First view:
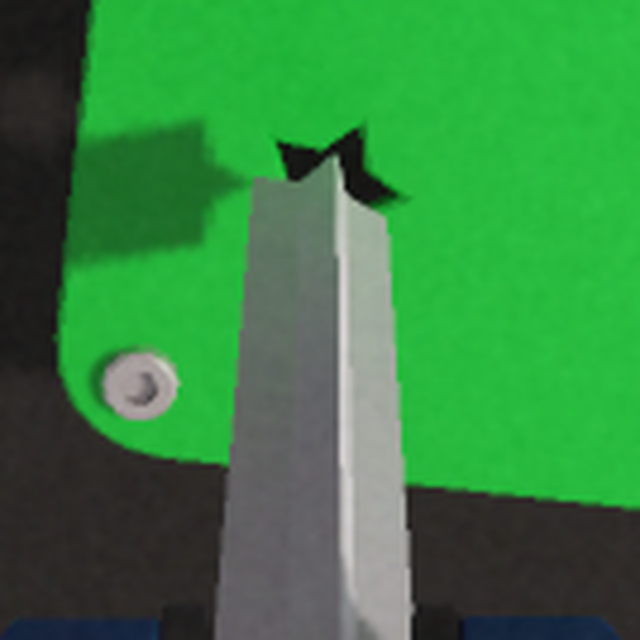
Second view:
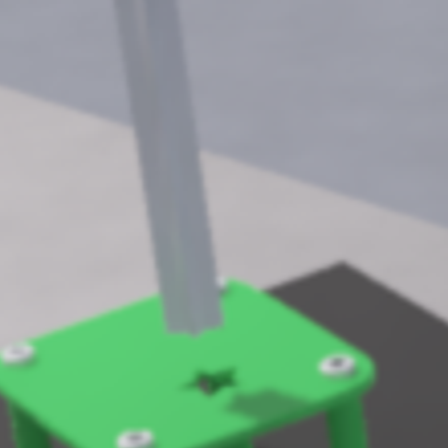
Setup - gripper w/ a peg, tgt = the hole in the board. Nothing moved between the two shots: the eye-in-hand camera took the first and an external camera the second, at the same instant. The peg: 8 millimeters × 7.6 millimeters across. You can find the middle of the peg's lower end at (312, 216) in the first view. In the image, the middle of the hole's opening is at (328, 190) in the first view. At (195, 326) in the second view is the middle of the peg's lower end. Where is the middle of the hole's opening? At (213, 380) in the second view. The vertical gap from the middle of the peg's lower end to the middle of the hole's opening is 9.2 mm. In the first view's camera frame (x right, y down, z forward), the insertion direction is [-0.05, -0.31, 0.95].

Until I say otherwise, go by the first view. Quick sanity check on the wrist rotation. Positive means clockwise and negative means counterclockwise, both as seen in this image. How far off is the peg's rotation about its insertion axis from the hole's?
-7°
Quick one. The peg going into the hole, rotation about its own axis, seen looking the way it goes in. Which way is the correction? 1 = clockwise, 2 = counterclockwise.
1
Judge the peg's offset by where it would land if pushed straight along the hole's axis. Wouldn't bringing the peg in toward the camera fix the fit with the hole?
No
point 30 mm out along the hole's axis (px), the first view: (328, 414)
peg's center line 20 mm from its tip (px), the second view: (175, 190)
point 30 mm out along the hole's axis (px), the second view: (182, 178)
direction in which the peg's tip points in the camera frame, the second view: [0.16, 0.89, 0.43]
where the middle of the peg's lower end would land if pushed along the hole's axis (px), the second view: (205, 388)
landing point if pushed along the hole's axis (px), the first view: (313, 159)
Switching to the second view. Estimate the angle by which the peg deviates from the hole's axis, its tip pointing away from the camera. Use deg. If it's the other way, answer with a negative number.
0
